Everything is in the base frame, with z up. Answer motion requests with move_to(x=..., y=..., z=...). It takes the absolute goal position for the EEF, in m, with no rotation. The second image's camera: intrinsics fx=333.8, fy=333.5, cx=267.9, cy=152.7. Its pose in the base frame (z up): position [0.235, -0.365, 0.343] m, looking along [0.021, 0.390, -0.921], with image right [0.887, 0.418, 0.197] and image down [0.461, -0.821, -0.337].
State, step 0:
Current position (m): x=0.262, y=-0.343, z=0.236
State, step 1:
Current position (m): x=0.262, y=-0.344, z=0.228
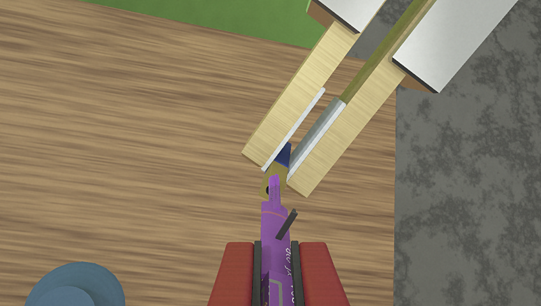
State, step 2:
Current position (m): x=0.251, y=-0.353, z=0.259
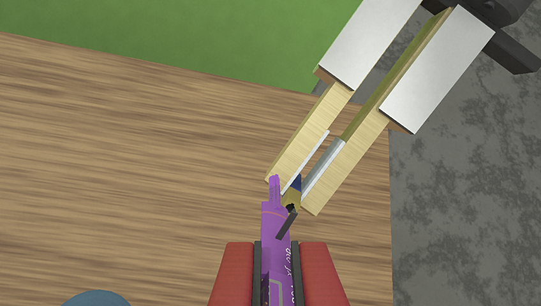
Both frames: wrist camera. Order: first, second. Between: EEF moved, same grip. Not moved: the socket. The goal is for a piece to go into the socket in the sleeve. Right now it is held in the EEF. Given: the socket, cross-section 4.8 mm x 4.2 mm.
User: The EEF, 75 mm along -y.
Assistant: move_to(x=0.251, y=-0.428, z=0.259)
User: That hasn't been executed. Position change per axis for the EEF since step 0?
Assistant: x=-0.011, y=-0.010, z=0.023
